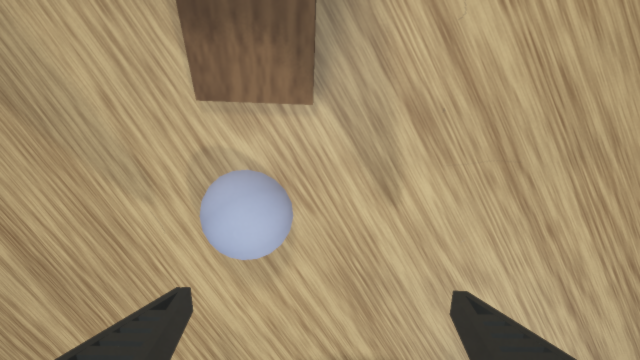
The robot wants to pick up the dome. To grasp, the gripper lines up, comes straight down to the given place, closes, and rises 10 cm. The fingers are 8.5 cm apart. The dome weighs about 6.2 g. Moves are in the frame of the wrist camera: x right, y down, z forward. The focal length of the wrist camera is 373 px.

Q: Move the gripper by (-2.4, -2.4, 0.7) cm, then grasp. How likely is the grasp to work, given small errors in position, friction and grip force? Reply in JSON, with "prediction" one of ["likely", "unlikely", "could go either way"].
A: {"prediction": "could go either way"}

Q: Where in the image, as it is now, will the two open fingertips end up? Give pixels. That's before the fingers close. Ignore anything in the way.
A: (130, 224) and (375, 227)

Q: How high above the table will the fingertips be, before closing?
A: 1.1 cm

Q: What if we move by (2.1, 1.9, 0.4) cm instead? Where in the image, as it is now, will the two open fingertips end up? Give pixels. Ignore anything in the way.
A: (257, 351) and (509, 354)

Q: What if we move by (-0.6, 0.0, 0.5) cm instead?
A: (177, 294) and (427, 298)
